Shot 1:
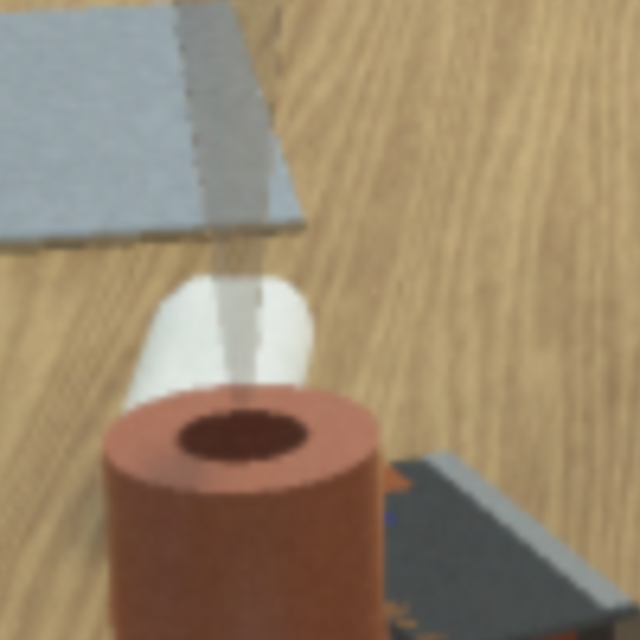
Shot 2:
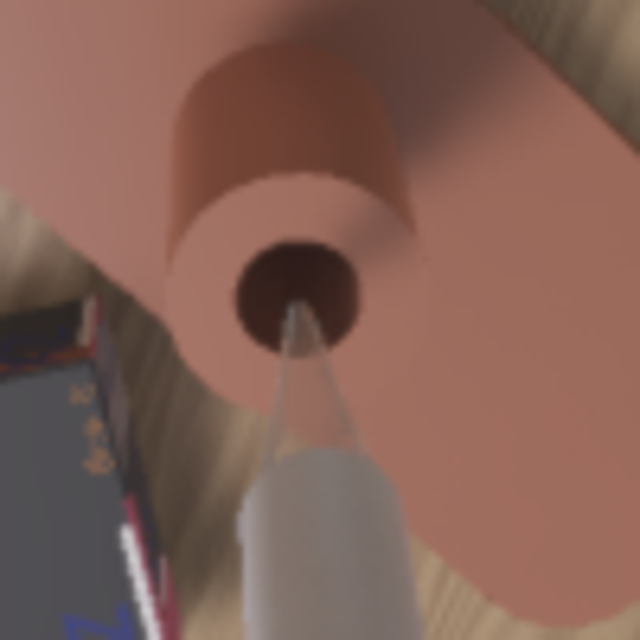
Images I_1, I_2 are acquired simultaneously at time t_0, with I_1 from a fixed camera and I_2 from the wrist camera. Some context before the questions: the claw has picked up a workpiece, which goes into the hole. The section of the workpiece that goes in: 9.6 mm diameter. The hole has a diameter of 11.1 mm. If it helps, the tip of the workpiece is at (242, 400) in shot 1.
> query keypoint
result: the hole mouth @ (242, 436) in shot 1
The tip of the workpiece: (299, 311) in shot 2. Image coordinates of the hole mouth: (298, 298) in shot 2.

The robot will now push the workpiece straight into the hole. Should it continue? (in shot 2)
Yes. It's lined up and straight, so guide it straight in.
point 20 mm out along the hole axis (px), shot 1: (234, 208)
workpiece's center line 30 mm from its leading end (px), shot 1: (229, 54)
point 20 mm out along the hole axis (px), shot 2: (308, 392)
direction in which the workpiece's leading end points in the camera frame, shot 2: [0.01, -0.55, 0.83]
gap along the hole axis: 3 mm
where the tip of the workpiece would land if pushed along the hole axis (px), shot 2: (297, 297)
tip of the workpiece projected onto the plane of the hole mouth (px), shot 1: (243, 436)
